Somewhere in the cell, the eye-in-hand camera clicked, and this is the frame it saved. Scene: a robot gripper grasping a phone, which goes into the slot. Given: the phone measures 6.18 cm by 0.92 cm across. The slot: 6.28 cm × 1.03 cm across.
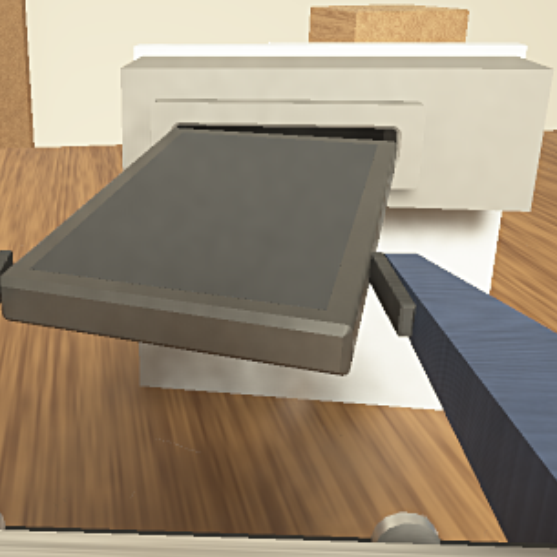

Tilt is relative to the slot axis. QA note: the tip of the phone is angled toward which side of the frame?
Right
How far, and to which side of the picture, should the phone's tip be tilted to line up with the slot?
10.3° to the left
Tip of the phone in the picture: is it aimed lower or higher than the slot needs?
higher
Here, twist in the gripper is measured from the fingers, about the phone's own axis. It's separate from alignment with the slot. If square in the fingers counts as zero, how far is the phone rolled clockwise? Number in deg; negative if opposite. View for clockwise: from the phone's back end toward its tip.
-1.0
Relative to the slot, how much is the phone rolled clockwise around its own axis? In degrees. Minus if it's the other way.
0.0
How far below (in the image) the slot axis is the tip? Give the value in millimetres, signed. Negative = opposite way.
-0.6
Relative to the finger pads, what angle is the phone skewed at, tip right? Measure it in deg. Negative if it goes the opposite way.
17.1
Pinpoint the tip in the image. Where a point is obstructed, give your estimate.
x=278, y=149
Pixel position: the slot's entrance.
x=282, y=145
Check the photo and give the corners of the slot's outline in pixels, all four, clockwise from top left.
x=173, y=125, x=398, y=129, x=395, y=165, x=173, y=160
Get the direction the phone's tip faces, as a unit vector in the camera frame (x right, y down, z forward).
[0.36, -0.40, 0.84]
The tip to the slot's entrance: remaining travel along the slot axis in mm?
Can't tell exactly when looking along the axis: probably 0 to 22 mm. A side view would help.
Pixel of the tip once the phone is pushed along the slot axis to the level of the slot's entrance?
x=279, y=142
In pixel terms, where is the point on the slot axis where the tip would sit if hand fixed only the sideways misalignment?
x=282, y=151
